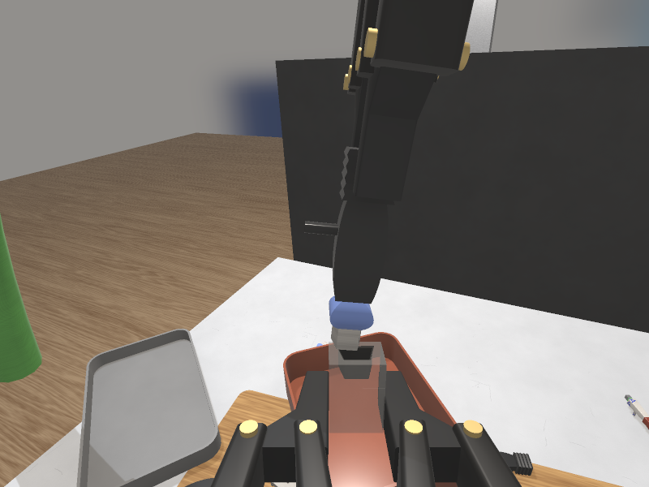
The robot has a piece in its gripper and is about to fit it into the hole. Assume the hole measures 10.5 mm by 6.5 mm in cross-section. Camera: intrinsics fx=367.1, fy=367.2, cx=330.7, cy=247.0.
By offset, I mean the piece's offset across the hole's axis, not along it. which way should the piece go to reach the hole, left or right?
right

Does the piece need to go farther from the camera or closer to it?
Closer to the camera, by 3.1 mm.

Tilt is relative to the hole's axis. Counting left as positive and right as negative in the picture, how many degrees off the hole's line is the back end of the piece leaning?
-6°

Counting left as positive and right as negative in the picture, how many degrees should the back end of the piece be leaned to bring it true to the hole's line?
6°

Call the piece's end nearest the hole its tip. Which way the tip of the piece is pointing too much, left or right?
It points too much to the left.
